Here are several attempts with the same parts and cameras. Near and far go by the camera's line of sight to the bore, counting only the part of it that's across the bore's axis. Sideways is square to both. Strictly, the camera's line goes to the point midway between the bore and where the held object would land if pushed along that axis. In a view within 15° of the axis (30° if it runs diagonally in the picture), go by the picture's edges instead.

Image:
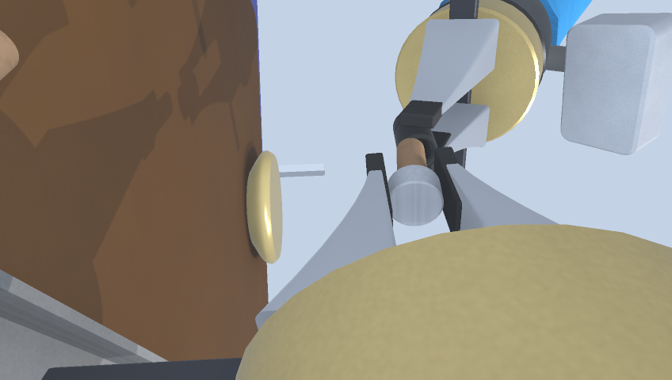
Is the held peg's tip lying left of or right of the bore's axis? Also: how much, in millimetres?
left, 2.2 mm
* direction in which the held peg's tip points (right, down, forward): [0.11, -0.56, 0.82]

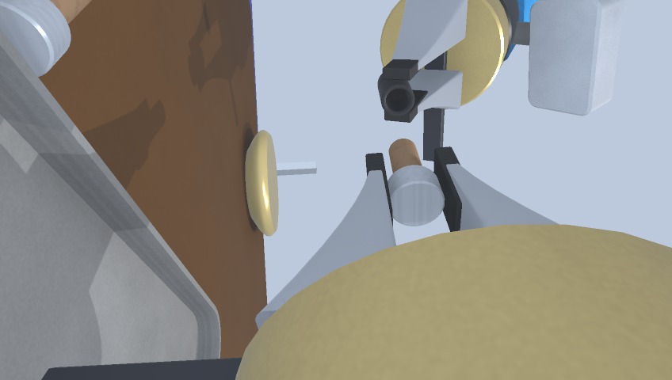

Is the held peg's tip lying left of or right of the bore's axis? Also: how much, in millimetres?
left, 3.5 mm
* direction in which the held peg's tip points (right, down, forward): [0.01, -0.55, 0.83]

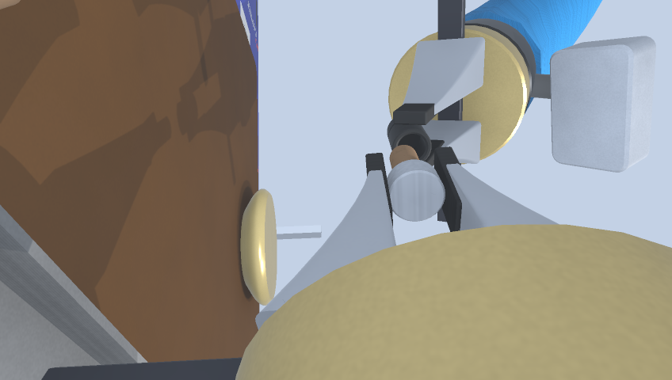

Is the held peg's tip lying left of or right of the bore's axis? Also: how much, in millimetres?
left, 4.0 mm
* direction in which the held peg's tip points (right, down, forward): [0.03, -0.41, 0.91]

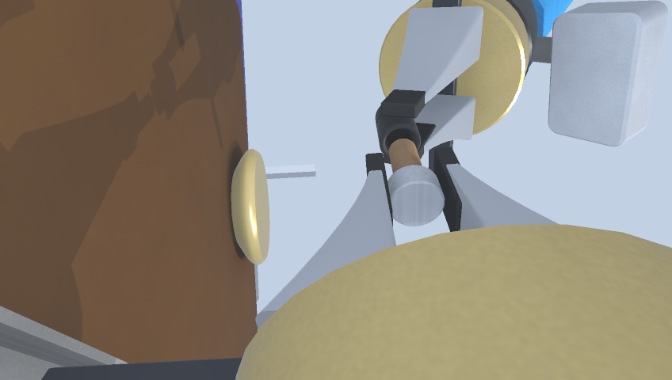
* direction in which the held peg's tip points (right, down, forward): [0.01, -0.55, 0.83]

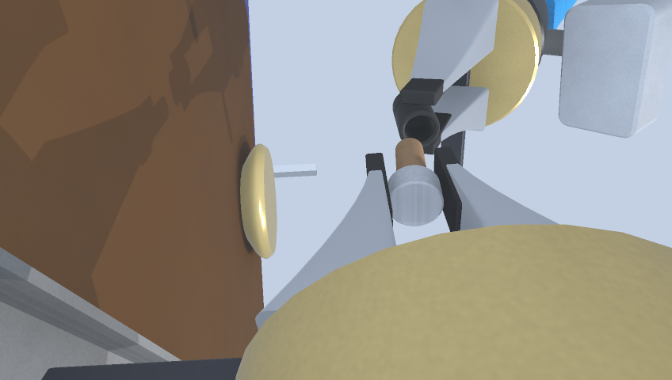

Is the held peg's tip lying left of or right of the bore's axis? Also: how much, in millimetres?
left, 5.3 mm
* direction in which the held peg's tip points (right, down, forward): [0.09, -0.56, 0.82]

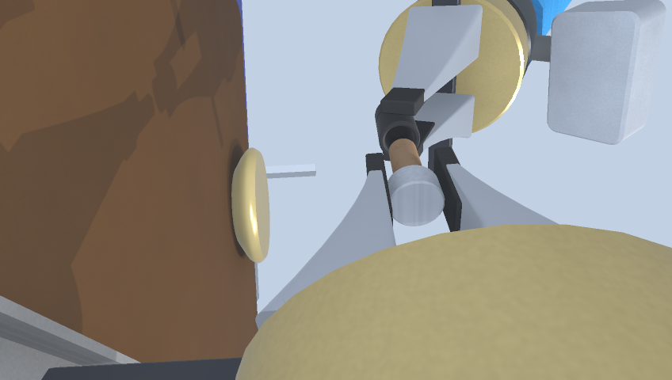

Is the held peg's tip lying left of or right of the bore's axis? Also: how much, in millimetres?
0.0 mm
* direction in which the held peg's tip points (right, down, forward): [0.01, -0.55, 0.83]

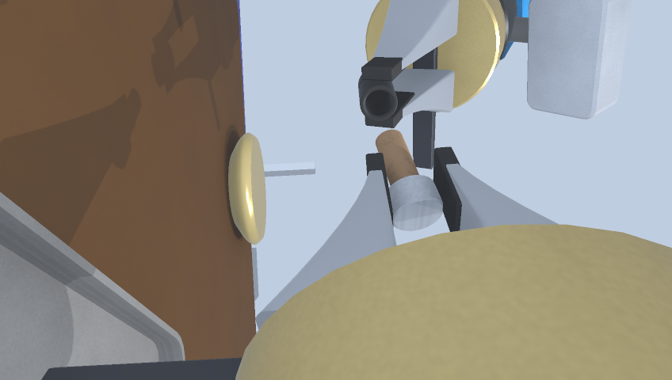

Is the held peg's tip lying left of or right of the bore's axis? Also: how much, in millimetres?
right, 0.7 mm
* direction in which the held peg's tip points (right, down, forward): [-0.18, -0.75, 0.63]

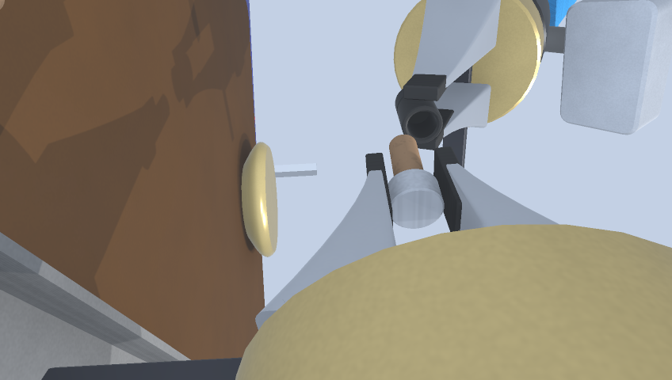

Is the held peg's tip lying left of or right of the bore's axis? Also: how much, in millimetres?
left, 8.2 mm
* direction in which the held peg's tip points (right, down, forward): [0.01, -0.64, 0.77]
